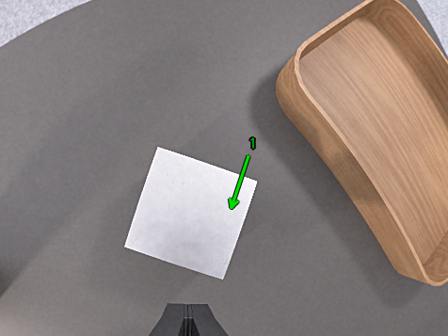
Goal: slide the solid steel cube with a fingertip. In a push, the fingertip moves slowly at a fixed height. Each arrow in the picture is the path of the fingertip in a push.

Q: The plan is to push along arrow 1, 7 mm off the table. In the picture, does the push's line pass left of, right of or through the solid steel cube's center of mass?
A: Right of it

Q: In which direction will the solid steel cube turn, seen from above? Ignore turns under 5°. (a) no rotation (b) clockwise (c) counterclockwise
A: b
